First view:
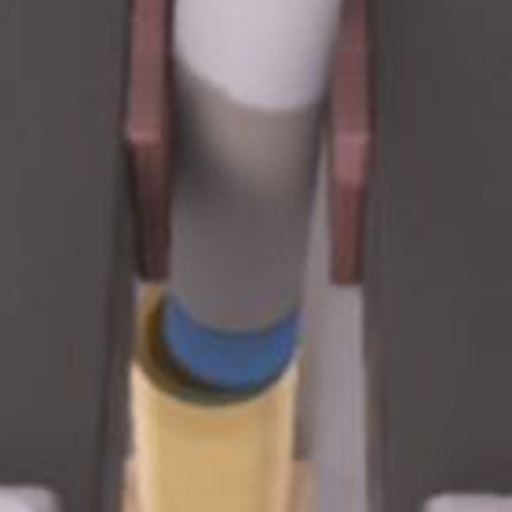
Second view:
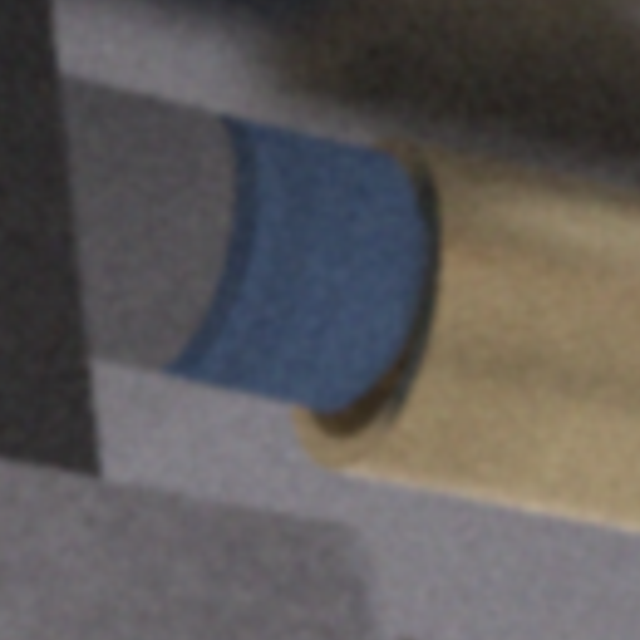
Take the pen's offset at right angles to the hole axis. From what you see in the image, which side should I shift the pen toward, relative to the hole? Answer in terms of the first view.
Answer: The left
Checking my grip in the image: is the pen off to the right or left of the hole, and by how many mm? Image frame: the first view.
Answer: Right, 1 mm
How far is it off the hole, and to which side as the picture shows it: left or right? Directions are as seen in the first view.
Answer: 1 mm to the right
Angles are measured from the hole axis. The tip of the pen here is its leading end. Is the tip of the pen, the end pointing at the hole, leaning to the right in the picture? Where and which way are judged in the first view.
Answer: No
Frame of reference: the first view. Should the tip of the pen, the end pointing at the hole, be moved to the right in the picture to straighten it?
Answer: Yes
